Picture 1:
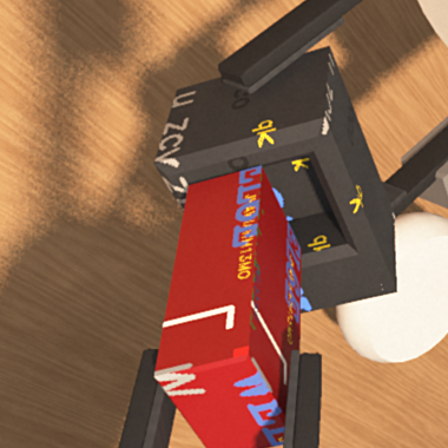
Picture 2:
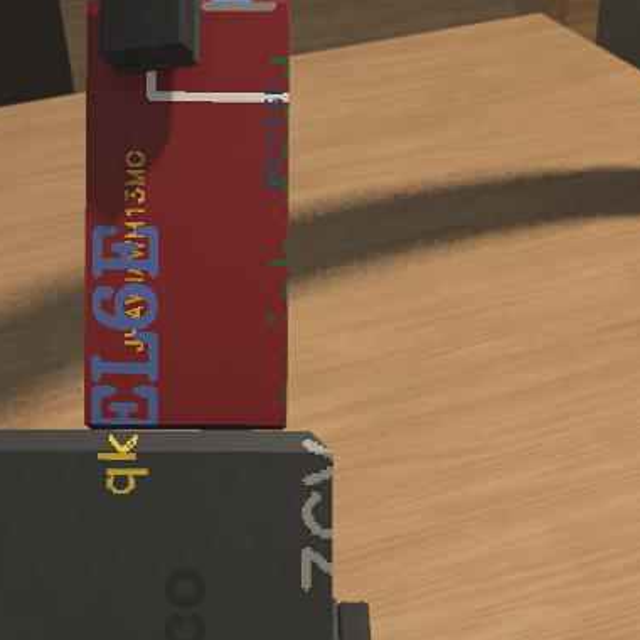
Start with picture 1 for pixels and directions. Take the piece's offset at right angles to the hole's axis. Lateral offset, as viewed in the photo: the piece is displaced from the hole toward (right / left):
Left

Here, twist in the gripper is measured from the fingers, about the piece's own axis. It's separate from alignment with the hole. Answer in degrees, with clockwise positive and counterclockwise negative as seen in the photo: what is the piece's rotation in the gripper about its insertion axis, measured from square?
-18°

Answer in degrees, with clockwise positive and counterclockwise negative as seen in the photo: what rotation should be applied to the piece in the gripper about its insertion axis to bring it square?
+18°

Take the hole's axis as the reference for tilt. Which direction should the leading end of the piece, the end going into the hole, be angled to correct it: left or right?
right

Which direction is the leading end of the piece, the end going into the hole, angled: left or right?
left
